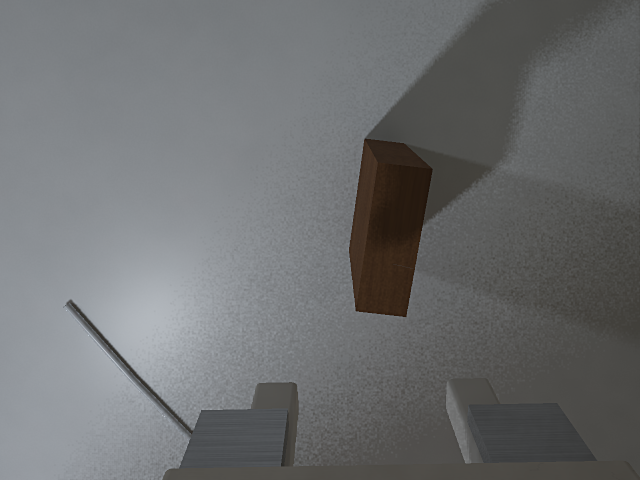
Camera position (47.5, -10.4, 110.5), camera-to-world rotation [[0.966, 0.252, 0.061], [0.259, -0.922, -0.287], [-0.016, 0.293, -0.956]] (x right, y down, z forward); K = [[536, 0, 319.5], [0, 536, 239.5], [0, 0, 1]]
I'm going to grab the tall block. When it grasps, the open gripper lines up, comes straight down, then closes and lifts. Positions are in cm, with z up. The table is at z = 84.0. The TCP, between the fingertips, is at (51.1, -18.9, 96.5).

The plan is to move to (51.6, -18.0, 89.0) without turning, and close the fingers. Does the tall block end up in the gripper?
Yes

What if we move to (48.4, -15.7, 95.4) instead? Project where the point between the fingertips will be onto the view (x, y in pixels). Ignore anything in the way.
(311, 263)

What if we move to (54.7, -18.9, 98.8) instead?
(510, 475)

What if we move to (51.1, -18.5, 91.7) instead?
(365, 314)

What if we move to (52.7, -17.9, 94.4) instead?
(420, 342)

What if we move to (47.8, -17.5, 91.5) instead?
(287, 267)

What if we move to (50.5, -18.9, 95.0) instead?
(349, 363)
